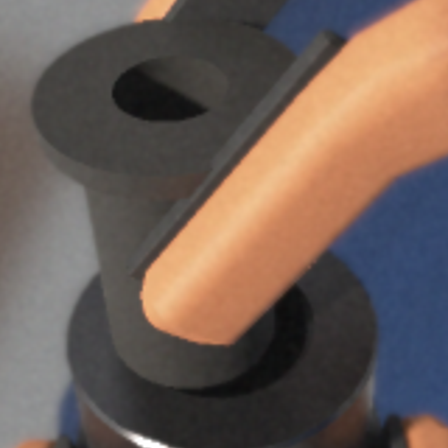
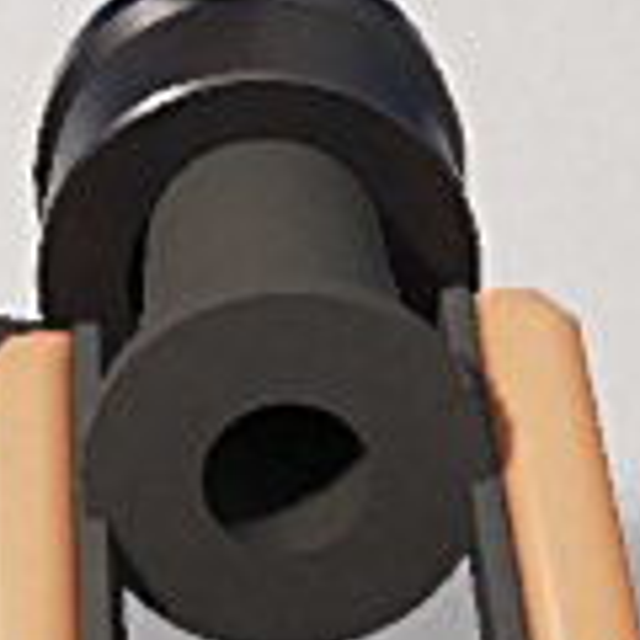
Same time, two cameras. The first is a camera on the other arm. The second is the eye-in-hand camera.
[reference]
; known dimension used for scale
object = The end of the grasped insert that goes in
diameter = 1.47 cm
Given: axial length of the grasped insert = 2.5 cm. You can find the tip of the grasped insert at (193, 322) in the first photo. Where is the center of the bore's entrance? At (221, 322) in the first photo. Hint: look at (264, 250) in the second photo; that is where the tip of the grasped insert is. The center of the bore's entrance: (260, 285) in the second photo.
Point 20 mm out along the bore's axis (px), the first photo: (209, 145)
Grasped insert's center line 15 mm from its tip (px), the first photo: (180, 195)
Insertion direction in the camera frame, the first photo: [0.05, 0.73, 0.68]
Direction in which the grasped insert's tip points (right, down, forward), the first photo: [0.05, 0.73, 0.68]
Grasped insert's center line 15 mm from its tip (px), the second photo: (276, 372)
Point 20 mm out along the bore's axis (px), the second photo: (276, 463)
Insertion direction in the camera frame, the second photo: [-0.03, -0.28, 0.96]
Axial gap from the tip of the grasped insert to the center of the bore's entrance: 0.2 mm
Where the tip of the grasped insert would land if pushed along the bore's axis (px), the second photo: (264, 248)
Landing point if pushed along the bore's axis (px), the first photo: (193, 323)
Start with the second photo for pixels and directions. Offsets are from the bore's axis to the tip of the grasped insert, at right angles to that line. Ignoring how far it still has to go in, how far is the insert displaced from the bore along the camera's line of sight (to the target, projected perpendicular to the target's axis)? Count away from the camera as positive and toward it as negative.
-2.5 mm
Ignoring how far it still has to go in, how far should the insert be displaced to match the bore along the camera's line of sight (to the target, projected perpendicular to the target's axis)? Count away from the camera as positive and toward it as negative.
+2.5 mm
